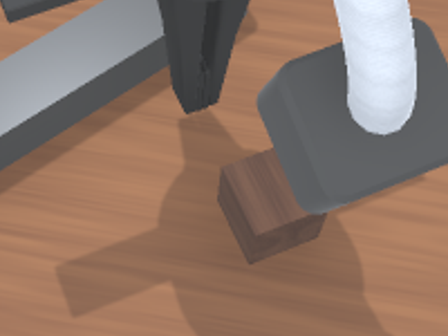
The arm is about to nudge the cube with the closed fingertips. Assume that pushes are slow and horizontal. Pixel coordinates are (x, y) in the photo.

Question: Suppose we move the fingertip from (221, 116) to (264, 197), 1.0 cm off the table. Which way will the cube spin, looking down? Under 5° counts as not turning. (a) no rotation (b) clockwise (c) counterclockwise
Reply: a
